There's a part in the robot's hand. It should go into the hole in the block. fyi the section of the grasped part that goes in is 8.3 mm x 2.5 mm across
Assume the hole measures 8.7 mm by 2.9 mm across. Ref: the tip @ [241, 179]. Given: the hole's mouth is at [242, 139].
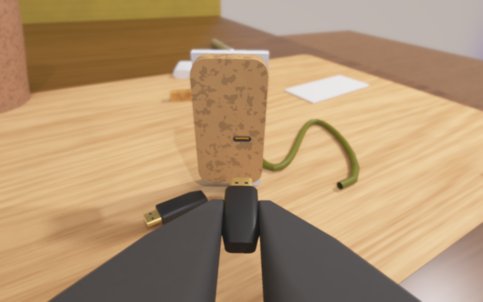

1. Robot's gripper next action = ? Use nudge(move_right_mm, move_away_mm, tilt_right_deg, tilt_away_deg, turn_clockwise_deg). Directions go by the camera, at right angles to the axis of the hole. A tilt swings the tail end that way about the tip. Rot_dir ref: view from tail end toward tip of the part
nudge(-0.1, 0.0, 0, 0, 0)
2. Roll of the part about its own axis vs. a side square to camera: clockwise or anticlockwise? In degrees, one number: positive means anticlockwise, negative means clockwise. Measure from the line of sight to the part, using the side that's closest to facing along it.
0
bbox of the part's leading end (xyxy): [231, 177, 252, 182]
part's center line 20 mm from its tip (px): [240, 218]
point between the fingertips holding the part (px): [241, 204]
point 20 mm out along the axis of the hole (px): [241, 162]
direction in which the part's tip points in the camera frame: [0.02, -0.55, 0.84]
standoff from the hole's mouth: 31 mm
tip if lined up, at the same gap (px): [241, 179]
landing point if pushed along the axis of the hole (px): [242, 139]
